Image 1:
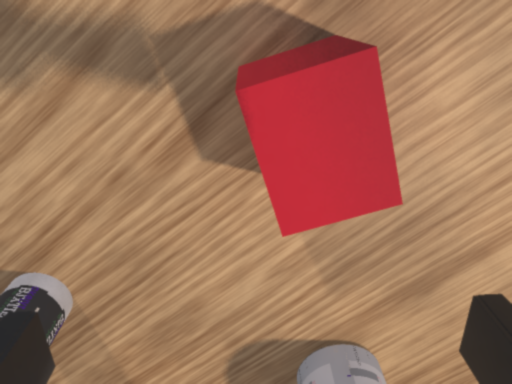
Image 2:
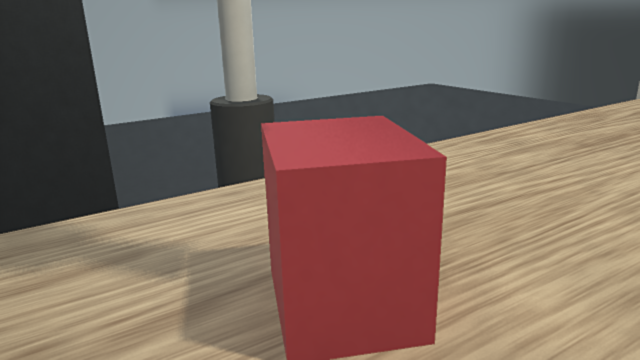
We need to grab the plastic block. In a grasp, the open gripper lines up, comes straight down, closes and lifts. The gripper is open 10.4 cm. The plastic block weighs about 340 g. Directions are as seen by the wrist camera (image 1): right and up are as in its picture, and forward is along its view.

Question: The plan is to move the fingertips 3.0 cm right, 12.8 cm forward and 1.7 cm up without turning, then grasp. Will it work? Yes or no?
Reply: No
